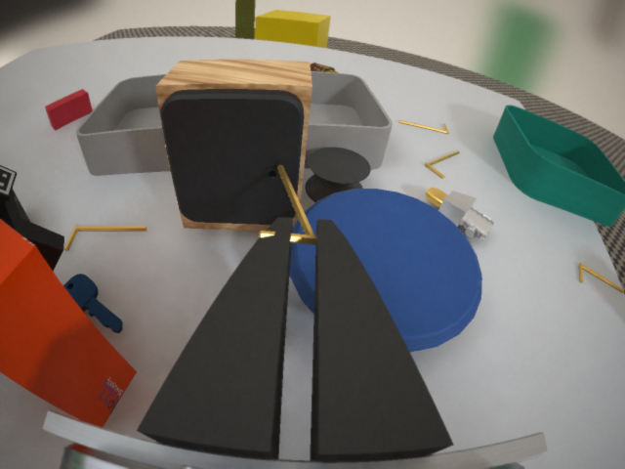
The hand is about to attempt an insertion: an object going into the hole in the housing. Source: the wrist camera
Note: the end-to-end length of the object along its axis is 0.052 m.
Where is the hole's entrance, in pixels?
[272, 174]

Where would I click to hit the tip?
[280, 167]

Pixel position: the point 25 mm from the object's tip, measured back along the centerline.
[293, 197]

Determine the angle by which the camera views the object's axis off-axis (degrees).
30

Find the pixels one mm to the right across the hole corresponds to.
2.2

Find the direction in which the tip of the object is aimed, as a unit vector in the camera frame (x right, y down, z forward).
[-0.28, -0.63, 0.73]

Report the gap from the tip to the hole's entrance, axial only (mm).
1.1

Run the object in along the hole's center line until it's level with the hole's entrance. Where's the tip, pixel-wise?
[280, 165]

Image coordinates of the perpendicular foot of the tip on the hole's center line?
[272, 175]

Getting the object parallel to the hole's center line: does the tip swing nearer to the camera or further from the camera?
Nearer

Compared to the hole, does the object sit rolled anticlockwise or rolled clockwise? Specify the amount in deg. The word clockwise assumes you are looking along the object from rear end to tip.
Unclear from this view: probably between 44° clockwise and 1° clockwise. I'd look again from closer, or from another side.

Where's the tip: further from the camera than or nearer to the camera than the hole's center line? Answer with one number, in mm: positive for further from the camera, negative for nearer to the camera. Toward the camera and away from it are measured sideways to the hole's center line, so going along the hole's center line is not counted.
-5.0

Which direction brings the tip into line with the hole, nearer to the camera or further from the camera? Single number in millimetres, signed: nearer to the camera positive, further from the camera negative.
-5.0

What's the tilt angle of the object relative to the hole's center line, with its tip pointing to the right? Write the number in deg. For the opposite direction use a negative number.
-13
